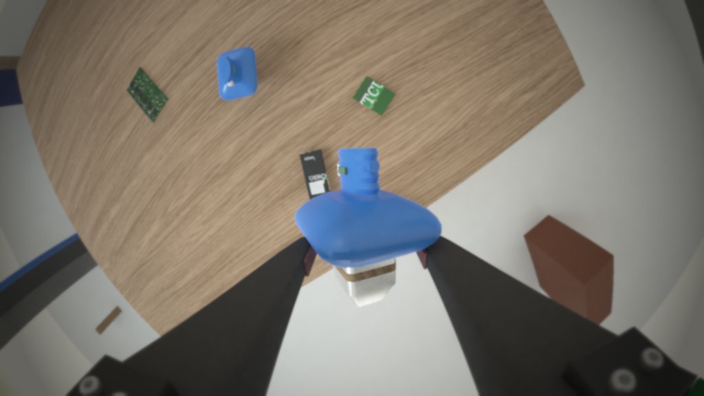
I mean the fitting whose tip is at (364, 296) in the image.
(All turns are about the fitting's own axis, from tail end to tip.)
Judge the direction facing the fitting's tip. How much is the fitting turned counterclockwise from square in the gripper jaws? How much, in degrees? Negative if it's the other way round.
-24
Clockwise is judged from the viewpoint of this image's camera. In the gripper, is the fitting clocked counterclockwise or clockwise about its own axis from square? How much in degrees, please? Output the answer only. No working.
24° counterclockwise
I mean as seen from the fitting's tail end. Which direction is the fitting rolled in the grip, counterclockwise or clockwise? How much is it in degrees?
24° counterclockwise
